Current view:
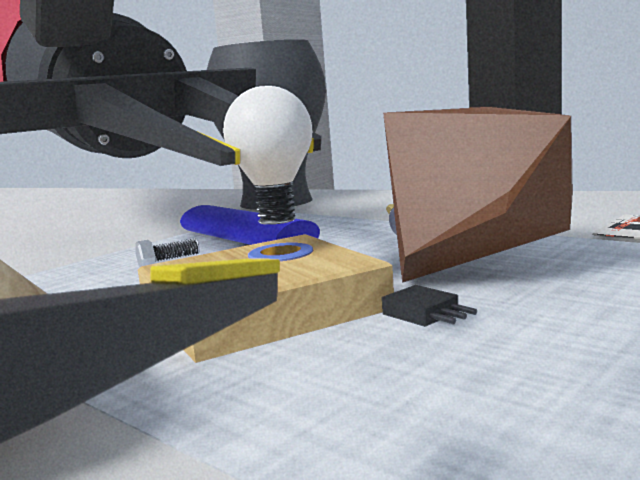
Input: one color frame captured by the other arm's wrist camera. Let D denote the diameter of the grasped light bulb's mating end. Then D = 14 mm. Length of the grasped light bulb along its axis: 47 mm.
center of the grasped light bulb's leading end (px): x=277, y=220
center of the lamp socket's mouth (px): x=280, y=250
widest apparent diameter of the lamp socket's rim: 41 px
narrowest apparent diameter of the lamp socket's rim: 10 px
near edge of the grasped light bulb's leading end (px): x=277, y=224
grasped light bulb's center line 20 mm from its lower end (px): x=271, y=165
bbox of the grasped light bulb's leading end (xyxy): [258, 217, 295, 224]
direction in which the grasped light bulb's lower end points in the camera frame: [0.08, 0.97, 0.22]
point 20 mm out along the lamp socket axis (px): x=275, y=195
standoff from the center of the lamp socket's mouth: 10.9 mm
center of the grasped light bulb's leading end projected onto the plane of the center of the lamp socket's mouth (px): x=280, y=250
